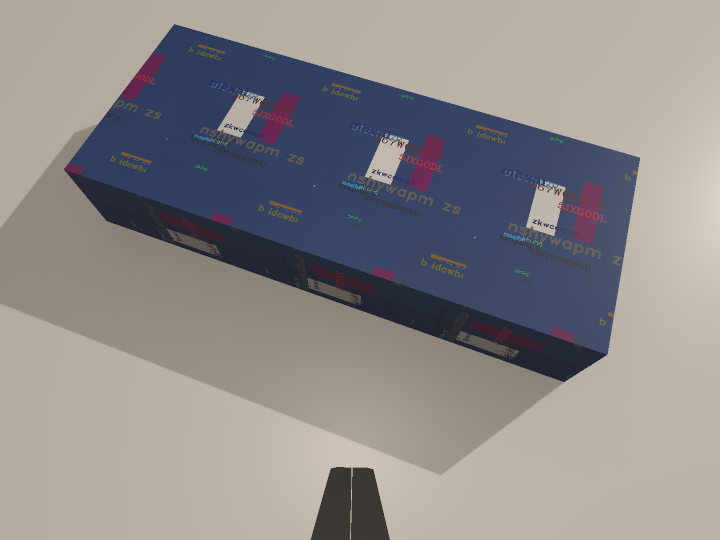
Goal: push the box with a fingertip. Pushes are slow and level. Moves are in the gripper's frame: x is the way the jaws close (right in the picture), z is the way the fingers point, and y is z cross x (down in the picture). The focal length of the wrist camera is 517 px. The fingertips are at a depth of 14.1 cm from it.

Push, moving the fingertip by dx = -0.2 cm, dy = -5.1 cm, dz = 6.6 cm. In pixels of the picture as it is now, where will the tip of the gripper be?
(352, 211)

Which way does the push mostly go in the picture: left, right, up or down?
up

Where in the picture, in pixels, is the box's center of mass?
(356, 191)

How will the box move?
It slides along with almost no turn.
